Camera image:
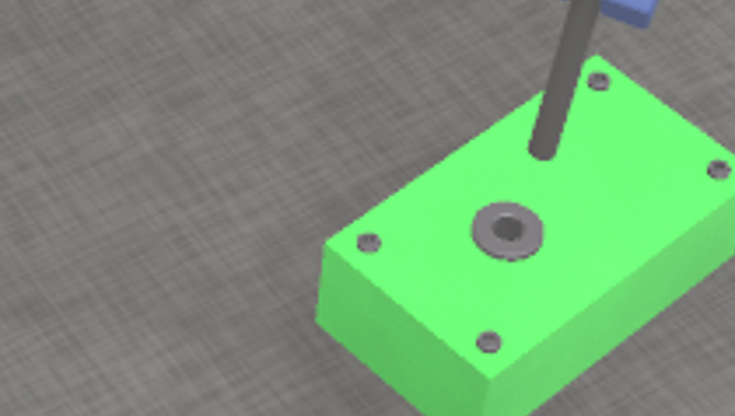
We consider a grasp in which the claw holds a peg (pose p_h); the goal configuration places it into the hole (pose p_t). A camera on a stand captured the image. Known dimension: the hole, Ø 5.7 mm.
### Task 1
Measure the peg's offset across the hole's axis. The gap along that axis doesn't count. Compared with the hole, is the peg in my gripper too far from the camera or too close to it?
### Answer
It's too close to the camera.
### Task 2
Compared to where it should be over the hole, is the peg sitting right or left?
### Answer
right
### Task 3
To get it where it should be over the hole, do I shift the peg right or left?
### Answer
left
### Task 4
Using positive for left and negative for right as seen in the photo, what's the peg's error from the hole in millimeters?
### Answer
-2.9 mm
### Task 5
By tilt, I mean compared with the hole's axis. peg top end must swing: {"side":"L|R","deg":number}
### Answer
{"side":"L","deg":3}
